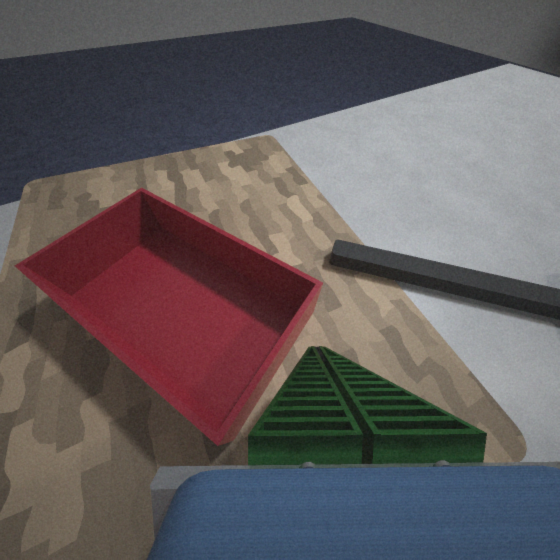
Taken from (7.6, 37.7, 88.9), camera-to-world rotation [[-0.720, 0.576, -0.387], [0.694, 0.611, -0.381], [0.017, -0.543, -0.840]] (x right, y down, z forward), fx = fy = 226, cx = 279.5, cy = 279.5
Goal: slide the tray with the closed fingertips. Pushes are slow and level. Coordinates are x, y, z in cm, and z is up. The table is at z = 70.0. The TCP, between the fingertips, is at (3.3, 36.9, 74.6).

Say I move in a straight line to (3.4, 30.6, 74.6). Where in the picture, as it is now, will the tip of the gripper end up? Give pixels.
(249, 294)

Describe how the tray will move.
It slides, and turns counterclockwise by about 10° (seen from above).

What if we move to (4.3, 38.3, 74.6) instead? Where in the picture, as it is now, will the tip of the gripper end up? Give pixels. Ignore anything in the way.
(323, 388)

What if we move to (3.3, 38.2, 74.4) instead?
(332, 375)
